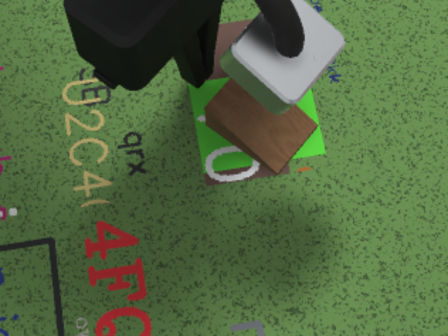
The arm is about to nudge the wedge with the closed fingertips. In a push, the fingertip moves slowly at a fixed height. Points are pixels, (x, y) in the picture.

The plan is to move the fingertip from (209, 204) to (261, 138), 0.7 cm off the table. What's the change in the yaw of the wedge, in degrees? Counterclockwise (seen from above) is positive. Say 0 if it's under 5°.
20
